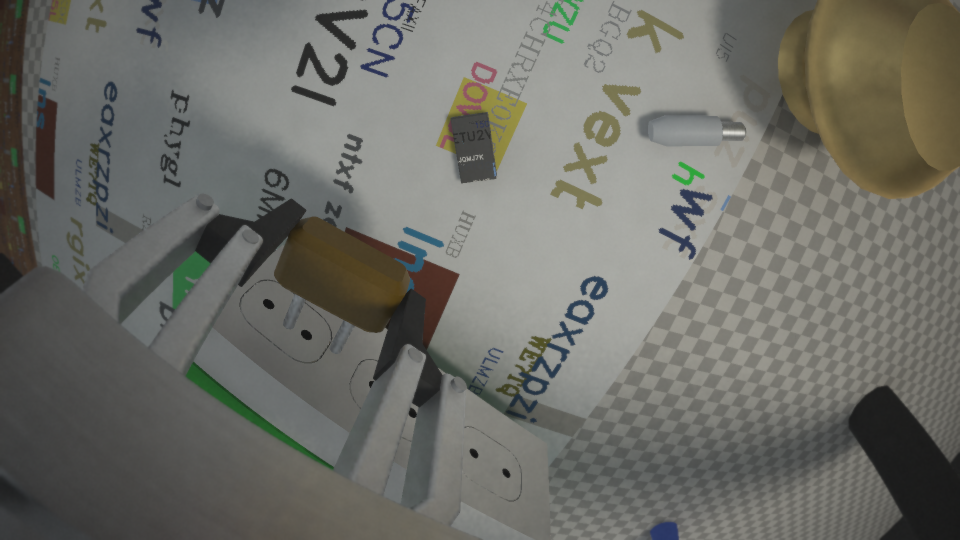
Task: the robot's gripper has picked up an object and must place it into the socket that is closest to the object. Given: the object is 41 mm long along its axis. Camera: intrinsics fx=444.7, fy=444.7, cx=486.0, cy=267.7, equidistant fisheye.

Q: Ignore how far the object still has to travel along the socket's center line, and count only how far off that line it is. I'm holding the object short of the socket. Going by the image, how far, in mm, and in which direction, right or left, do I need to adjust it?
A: 11.3 mm, left
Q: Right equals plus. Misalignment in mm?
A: 11.3 mm
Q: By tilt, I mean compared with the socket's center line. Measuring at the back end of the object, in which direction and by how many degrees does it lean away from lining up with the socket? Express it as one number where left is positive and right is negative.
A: +9°
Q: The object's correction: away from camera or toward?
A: Away from the camera.
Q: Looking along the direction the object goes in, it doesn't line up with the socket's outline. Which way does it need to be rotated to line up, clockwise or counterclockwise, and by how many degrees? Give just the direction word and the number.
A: clockwise 5
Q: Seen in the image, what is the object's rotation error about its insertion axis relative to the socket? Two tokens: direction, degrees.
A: anticlockwise 5
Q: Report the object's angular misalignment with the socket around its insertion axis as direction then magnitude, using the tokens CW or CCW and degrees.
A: CCW 5
